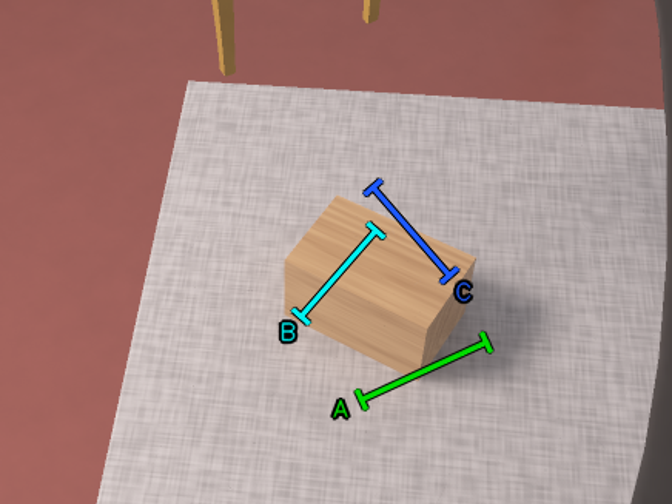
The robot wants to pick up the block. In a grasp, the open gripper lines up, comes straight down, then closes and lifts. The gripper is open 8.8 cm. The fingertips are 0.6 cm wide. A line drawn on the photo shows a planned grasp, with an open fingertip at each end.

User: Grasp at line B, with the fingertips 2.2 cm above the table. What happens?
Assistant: It's held firmly, and lifts cleanly.
